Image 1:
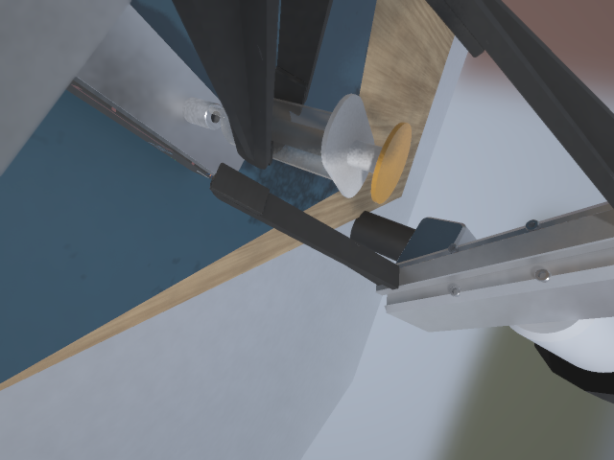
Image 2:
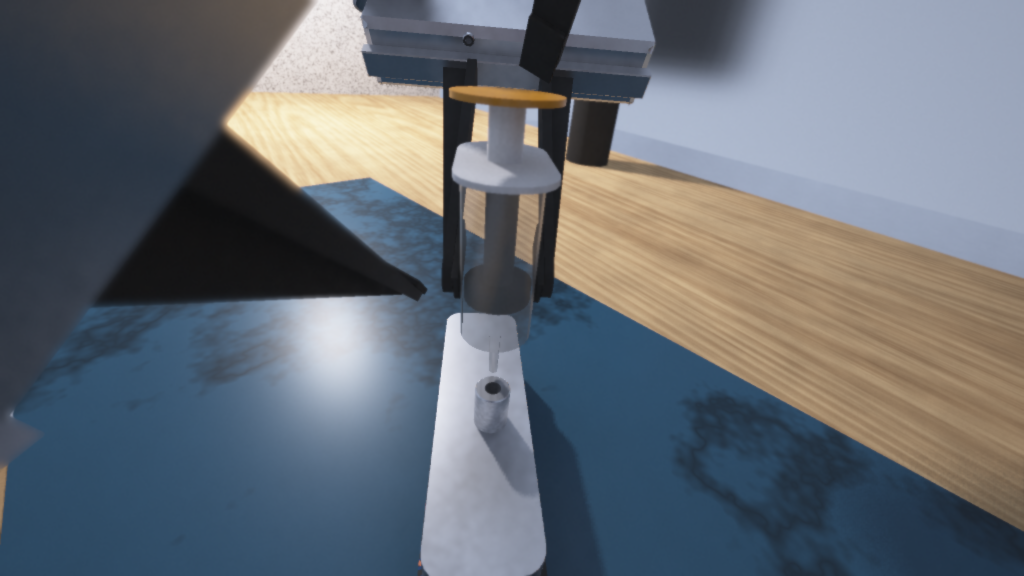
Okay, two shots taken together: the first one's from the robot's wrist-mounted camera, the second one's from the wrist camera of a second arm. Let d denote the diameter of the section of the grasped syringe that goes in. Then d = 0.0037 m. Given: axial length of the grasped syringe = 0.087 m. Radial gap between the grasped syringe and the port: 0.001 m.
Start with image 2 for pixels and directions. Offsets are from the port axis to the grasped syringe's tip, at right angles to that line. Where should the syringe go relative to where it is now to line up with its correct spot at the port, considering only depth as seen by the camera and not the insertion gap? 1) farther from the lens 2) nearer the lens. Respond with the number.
2
